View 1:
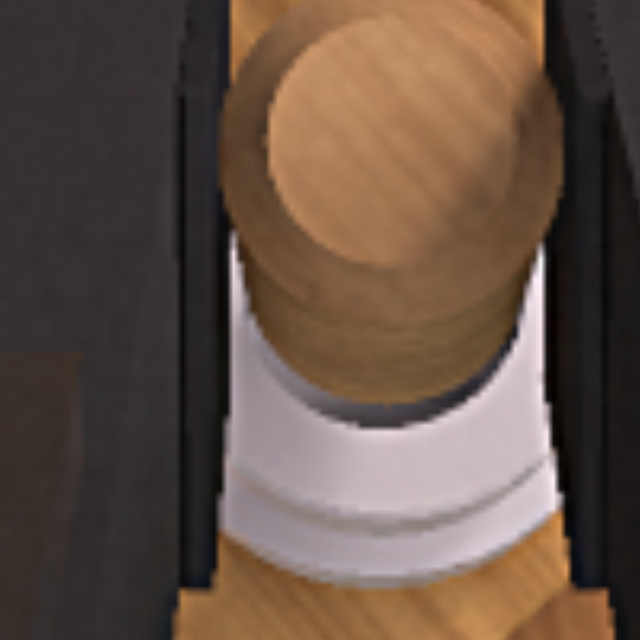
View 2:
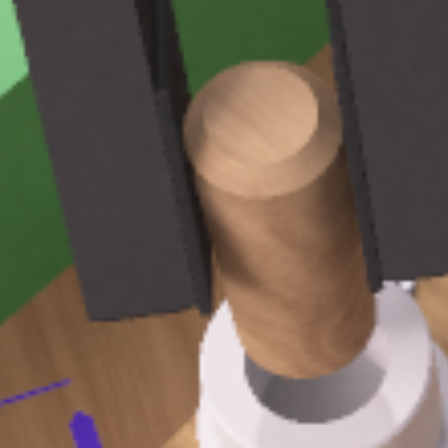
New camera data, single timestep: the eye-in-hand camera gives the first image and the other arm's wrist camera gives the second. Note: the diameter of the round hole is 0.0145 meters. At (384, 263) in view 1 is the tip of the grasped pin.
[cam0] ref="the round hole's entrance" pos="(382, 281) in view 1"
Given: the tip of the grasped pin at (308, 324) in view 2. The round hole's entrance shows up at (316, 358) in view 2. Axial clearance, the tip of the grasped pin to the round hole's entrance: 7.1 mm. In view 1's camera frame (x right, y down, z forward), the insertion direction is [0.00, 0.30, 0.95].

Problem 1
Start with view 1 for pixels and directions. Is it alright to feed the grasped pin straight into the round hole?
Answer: Yes. It's lined up and straight, so push it straight in.
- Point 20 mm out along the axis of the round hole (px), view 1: (387, 226)
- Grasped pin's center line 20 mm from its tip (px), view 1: (388, 204)
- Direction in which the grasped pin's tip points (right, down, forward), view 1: [0.00, 0.30, 0.95]
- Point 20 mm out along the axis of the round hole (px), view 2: (293, 258)
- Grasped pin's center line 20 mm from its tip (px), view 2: (284, 219)
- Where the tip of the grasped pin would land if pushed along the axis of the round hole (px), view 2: (316, 358)
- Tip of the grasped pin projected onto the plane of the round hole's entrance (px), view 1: (383, 281)
